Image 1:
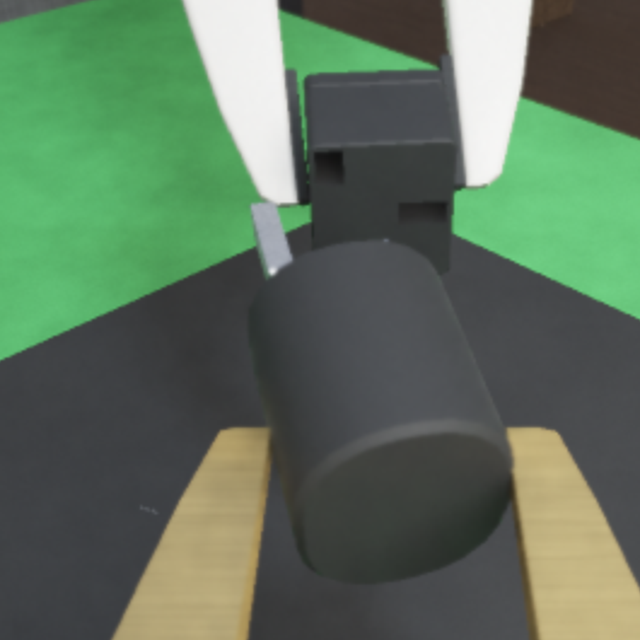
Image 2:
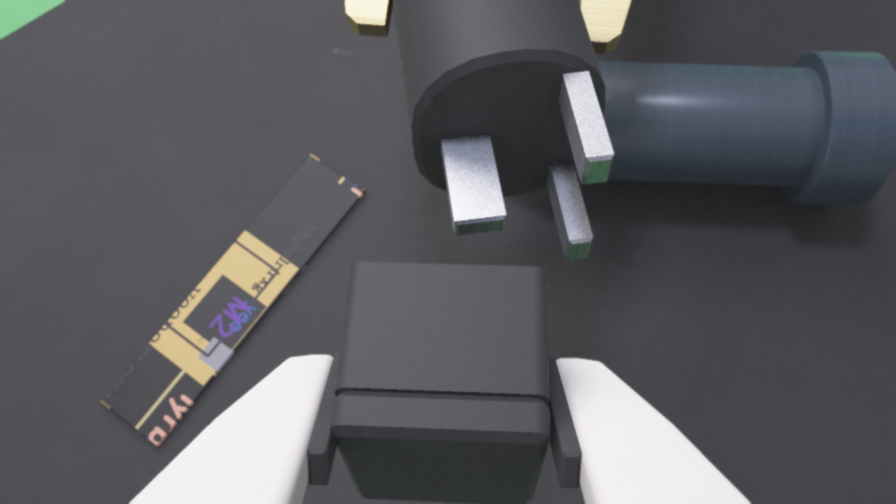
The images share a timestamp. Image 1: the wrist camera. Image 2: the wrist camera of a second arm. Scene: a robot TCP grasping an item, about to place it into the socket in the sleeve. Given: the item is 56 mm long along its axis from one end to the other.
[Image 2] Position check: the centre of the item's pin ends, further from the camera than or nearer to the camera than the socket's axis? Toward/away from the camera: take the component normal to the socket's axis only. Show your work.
Image 2: tip at (528, 221), socket at (449, 315)
Image 1: tip at (322, 256), socket at (382, 215)
Let g be the gap along the axis, d the offset away from image 2's camera, and s the offset to the right in image 2
s ≈ 11.6 mm
In image 2 it looks 15.2 mm out along the axis: 0.9 g - 0.44 d + 0.02 s = 15.2
In image 1 it looks 5.9 mm out along the axis: 0.63 g + 0.77 d - 0.08 s = 5.9
Solving: g = 15.0 mm, d = -3.4 mm
Answer: nearer

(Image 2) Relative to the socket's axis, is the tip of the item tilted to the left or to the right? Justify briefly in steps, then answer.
Tip at (528, 221)
30 mm back along its center line: (496, 80)
If it were straight, that would be at (527, 78)
The difference has a component of 30.4 px to the left
At about 5.72 px/mm, that's 30.4 / 5.72 = 5.3 mm
Its rear end leans asin(5.3 / 30) = 10° that way, so its tip points to the right
Answer: right

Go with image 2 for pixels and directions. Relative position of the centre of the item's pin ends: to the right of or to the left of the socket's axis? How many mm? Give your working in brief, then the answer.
Tip at (528, 221), socket at (449, 315)
Gap along the axis ≈ 15.0 mm
Pushed straight in, it lands at (528, 307)
Its miss has a component of 78.5 px to the right
Scale that way ≈ 6.74 px/mm
Offset = 78.5 / 6.74 = 11.6 mm
Answer: 11.6 mm right

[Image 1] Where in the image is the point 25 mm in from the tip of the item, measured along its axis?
(356, 358)

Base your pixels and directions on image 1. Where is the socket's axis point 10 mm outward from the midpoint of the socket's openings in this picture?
(386, 250)

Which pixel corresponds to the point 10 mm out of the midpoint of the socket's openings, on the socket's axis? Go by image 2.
(452, 258)

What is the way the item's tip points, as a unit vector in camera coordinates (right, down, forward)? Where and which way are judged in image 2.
[0.13, 0.84, -0.52]

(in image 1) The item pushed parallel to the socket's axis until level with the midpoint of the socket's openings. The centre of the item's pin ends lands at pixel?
(319, 202)
